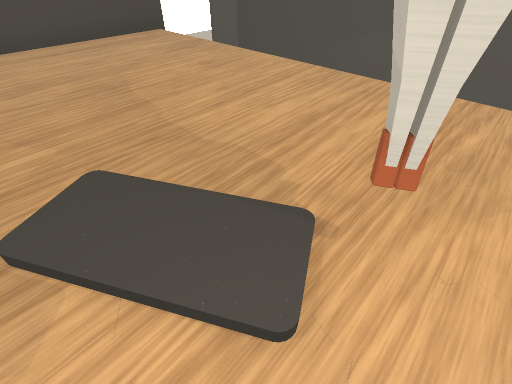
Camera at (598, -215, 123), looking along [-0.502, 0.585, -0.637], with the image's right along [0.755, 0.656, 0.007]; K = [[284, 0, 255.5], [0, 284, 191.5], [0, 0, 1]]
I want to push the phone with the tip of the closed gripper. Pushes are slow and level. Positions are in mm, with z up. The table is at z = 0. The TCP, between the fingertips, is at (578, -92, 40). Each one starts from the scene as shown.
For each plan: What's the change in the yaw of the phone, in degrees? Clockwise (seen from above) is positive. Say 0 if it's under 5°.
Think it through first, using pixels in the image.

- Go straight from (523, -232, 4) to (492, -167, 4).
Center of mass: (166, 234)
Path: (65, 378) to (166, 234)
The line of the push goes through the center of mass.
That leaves almost no lever to turn it.
Answer: 0

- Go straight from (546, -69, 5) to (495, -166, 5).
Center of mass: (166, 234)
Path: (340, 190) to (171, 234)
Looking along the push, its line passes 1 mm left of the center of mass.
The fingertip meets that side 53° from head-on, so it slides along it, and the force ends up left of the center of mass.
That turns it clockwise.
Answer: 9

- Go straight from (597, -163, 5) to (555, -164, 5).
Center of mass: (166, 234)
Path: (343, 364) to (256, 299)
Looking along the push, its line passes 1 mm right of the center of mass.
That leaves almost no lever to turn it.
Answer: 0

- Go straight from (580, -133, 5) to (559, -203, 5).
Center of mass: (166, 234)
Path: (339, 284) to (191, 382)
Looking along the push, its line passes 73 mm left of the center of mass.
Pushing on the left turns it clockwise.
Answer: 29

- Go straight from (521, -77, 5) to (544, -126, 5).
Center of mass: (166, 234)
Path: (301, 181) to (287, 238)
Looking along the push, its line passes 64 mm left of the center of mass.
Pushing on the left turns it clockwise.
Answer: 13

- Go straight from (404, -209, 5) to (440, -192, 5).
Center of mass: (166, 234)
Path: (24, 201) to (78, 213)
Looking along the push, its line passes 1 mm left of the center of mass.
That leaves almost no lever to turn it.
Answer: 0
